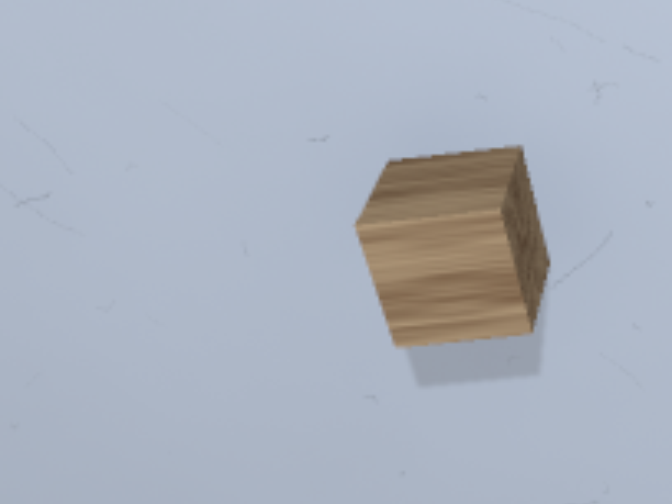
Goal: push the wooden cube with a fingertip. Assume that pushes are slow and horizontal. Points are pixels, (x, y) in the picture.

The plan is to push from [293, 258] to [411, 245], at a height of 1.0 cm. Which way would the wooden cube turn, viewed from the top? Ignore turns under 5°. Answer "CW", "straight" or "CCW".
straight
